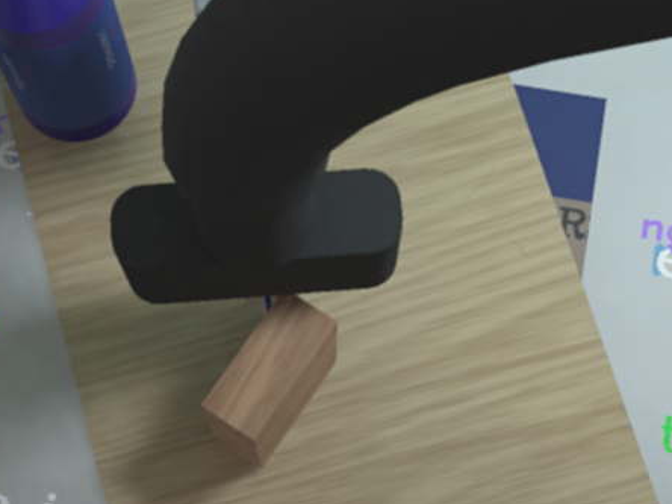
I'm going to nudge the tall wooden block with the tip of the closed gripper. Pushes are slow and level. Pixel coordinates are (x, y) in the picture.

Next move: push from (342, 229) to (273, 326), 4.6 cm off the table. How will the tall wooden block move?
It slides, and turns counterclockwise by about 10° (seen from above).

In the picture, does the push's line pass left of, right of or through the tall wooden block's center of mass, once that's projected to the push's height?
Left of it

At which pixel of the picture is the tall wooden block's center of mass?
(272, 382)

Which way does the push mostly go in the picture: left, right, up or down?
down
